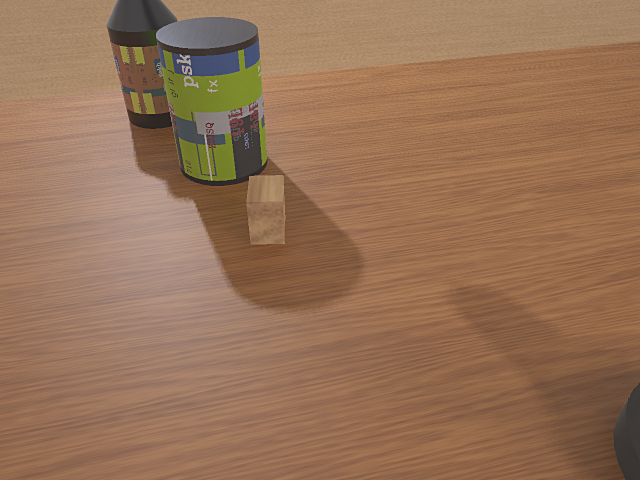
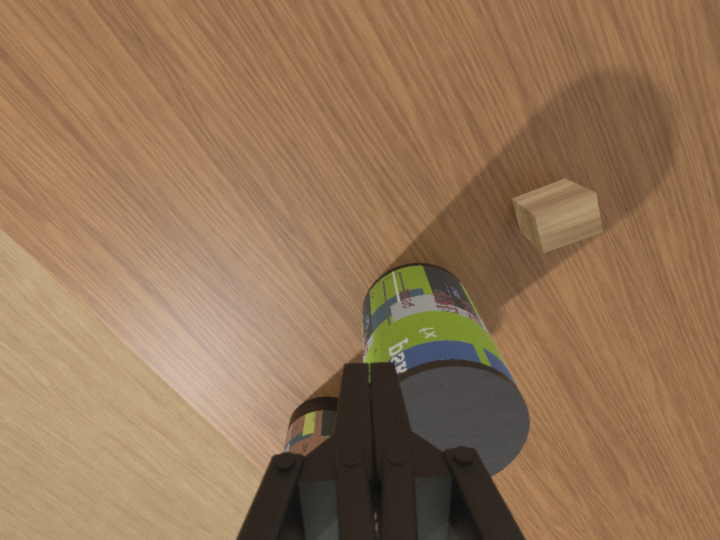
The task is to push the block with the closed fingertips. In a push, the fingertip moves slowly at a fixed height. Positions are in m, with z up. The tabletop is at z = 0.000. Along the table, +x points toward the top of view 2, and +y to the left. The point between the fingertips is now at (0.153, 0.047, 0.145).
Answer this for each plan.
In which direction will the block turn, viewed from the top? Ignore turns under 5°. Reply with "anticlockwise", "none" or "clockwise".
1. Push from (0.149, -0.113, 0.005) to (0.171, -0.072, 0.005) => anticlockwise
